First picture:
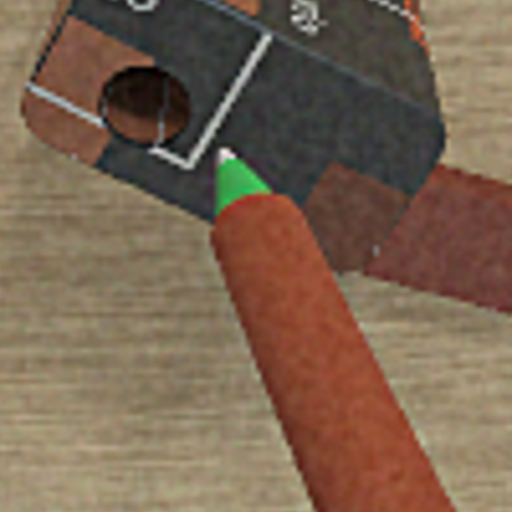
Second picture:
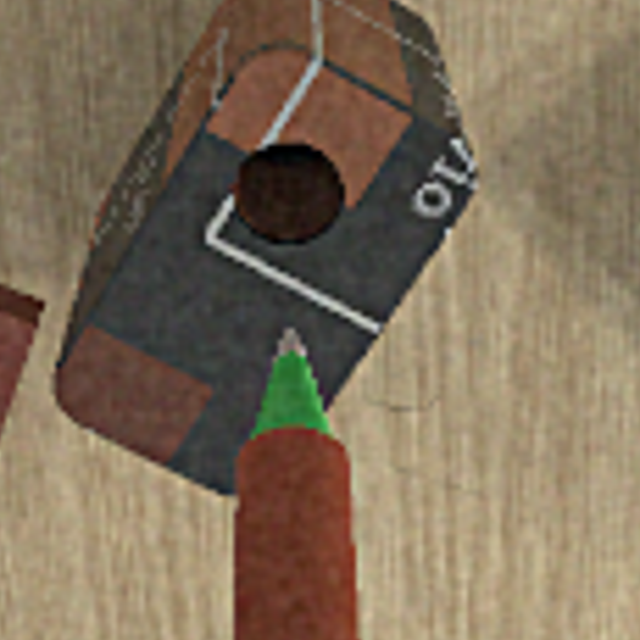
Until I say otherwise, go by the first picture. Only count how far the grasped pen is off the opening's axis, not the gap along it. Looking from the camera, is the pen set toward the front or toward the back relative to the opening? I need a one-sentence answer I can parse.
It is set toward the front.
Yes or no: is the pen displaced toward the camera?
Yes
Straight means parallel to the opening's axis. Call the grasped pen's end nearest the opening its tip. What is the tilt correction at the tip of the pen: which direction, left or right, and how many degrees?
Right, 13.2°
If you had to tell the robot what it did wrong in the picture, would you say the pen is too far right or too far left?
I'd say it's too far right.
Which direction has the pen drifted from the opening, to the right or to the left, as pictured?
It has drifted to the right.
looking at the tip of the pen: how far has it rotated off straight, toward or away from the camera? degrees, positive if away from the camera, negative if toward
+2.9°
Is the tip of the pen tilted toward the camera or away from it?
away
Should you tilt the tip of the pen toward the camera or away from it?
toward
